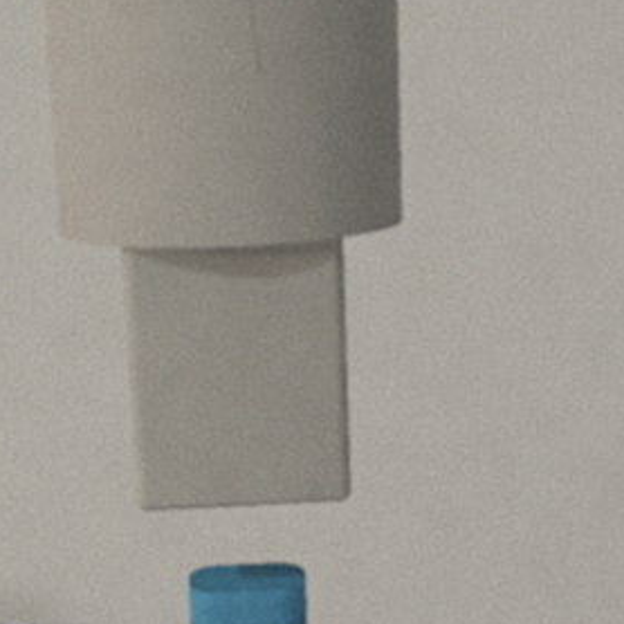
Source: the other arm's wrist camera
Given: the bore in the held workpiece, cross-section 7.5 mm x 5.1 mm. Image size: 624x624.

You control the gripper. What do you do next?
It's lined up and straight, so slide it straight on.
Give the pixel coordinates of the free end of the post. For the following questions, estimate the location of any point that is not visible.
(247, 577)
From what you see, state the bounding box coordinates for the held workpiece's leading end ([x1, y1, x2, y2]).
[136, 451, 352, 513]
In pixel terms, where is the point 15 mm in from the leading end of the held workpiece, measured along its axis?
(232, 235)
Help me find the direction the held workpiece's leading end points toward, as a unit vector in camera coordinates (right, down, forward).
[0.03, 0.97, 0.24]
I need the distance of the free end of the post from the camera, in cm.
11.0 cm
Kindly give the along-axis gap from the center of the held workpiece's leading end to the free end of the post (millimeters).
6.1
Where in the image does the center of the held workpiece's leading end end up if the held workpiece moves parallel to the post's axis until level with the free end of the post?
(247, 576)
